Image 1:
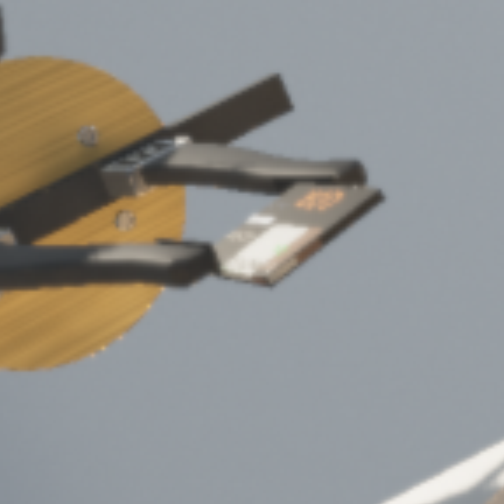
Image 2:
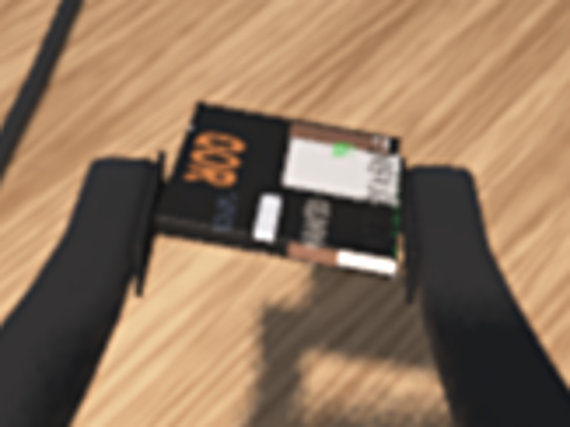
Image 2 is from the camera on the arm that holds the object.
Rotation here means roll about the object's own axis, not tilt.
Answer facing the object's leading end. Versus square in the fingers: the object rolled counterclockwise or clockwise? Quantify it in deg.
Counterclockwise, 8.3°
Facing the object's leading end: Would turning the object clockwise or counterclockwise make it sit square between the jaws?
Clockwise
